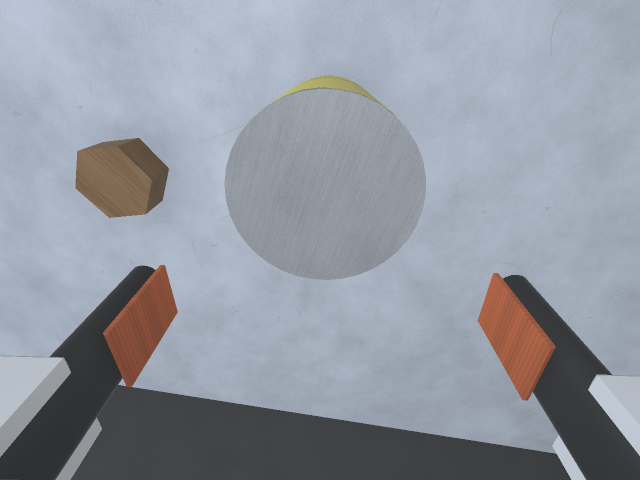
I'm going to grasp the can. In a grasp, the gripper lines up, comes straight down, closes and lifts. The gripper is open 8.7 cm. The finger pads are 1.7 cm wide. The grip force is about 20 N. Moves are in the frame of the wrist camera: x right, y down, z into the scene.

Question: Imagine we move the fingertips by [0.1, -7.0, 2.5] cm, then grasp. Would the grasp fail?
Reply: Yes

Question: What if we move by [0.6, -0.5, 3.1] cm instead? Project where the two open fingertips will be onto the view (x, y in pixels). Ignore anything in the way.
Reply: [225, 263] and [456, 268]

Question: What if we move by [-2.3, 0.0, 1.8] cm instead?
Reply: [130, 280] and [388, 287]
